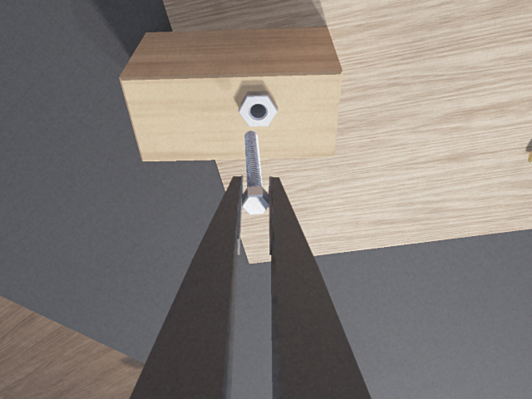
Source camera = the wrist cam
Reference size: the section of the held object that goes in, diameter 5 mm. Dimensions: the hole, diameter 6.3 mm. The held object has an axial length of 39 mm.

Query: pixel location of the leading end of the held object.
(250, 135)

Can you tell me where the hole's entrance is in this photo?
(258, 111)

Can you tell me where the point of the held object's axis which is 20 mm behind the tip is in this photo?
(253, 167)

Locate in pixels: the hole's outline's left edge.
(249, 111)

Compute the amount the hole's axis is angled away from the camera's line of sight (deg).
29.3

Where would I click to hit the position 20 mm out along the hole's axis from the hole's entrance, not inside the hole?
(257, 140)

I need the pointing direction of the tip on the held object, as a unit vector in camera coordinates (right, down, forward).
[-0.06, -0.66, 0.75]

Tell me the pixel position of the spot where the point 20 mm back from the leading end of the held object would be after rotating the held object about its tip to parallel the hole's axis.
(249, 168)

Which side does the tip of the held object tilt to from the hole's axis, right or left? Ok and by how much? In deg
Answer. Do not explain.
3.5° left

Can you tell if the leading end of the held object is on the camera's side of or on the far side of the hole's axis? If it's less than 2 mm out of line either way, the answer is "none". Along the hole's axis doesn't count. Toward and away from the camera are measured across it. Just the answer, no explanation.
Far side

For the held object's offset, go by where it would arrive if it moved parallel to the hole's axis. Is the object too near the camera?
No

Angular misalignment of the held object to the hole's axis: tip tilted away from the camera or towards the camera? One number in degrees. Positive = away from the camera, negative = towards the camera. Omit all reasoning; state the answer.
0.2
